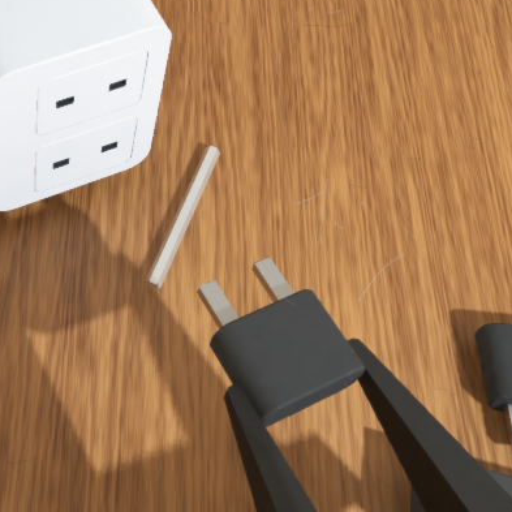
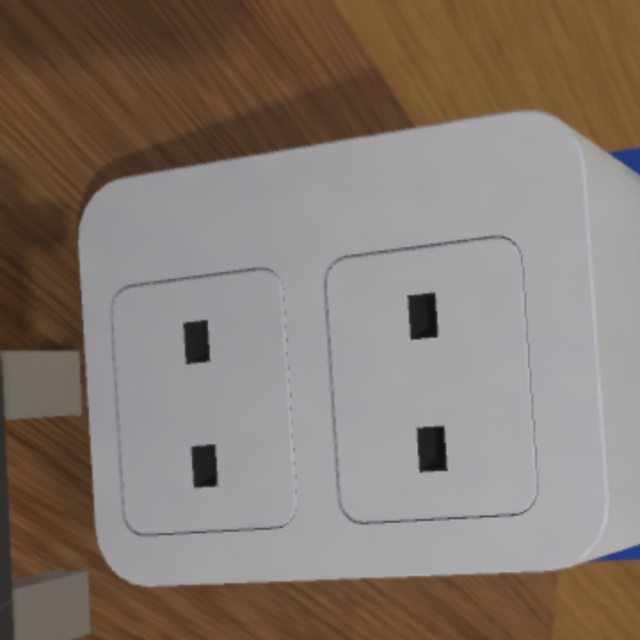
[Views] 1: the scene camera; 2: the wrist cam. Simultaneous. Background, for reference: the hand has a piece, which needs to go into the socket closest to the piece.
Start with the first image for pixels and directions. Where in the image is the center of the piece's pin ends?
(232, 273)
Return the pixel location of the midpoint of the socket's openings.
(91, 93)
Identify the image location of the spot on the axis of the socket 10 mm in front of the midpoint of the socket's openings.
(102, 113)
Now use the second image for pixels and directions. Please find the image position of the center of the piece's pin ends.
(71, 492)
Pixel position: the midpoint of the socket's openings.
(427, 382)
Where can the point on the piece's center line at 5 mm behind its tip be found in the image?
(35, 497)
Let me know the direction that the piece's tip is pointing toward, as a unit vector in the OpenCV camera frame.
[0.32, -0.06, 0.95]
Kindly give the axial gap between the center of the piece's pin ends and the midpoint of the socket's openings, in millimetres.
85
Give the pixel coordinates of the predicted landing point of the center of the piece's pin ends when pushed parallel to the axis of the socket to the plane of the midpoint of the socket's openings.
(434, 466)
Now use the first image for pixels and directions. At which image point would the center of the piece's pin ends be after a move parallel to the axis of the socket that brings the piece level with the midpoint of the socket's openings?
(124, 82)
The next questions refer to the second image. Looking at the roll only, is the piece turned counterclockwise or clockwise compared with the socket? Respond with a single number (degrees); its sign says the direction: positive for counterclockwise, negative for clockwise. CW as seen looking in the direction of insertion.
-4
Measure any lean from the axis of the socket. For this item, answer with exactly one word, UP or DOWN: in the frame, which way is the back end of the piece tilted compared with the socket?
DOWN
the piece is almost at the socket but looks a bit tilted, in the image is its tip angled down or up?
its tip is angled up.
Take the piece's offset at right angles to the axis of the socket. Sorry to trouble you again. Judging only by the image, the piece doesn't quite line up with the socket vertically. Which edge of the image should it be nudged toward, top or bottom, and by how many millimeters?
Top, 14 mm
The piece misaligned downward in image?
Yes
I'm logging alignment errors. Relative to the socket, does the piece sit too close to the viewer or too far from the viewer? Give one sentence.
It sits too close to the viewer.
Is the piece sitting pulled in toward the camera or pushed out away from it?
Pulled in toward the camera, 1 mm.
